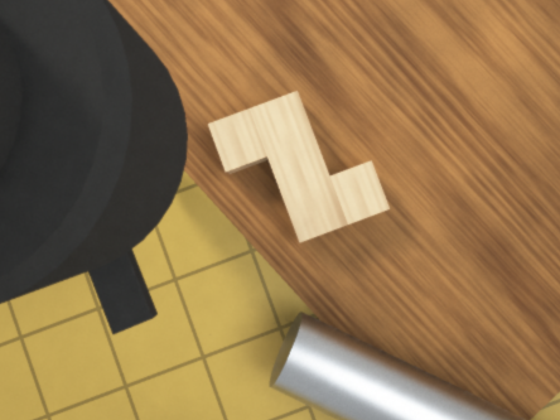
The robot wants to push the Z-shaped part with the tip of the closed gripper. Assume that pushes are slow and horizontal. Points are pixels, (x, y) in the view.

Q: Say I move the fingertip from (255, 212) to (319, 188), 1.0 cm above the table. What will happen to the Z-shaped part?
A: It slides, and turns counterclockwise by about 20° (seen from above).
